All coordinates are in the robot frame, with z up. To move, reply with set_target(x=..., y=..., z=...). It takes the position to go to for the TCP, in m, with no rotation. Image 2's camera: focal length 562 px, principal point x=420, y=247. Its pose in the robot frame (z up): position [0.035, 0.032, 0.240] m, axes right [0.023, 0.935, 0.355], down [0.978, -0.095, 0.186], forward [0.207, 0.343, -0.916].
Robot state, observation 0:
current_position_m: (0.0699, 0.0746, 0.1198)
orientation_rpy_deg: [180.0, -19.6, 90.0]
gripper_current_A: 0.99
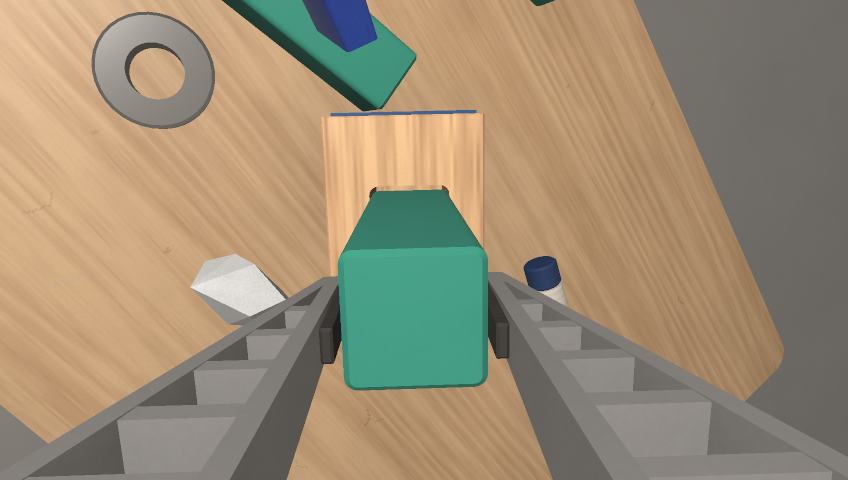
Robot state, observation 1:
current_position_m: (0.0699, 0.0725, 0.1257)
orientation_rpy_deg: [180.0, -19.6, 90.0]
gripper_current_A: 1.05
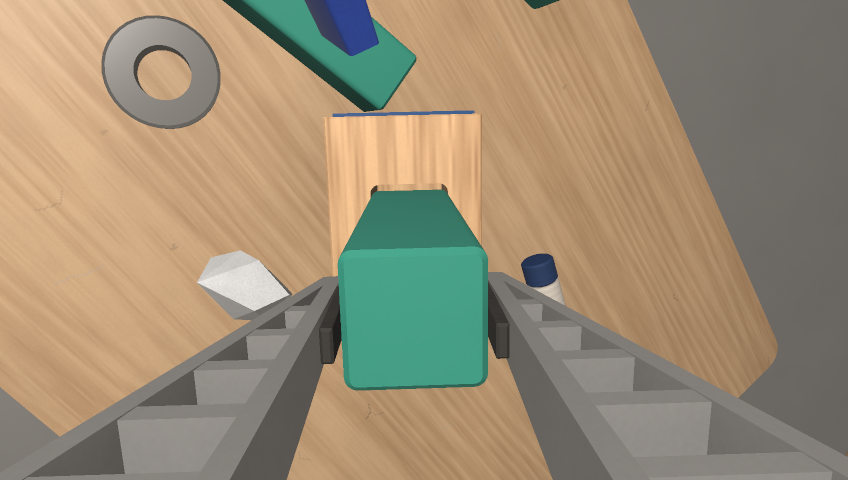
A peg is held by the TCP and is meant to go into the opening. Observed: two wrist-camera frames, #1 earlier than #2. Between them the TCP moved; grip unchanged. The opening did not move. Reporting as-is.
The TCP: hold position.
set_target(x=0.0699, y=0.0725, z=0.1257)
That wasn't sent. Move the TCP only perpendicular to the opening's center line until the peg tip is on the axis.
set_target(x=0.0693, y=0.0723, z=0.1256)
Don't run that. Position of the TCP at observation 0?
(0.0699, 0.0746, 0.1198)
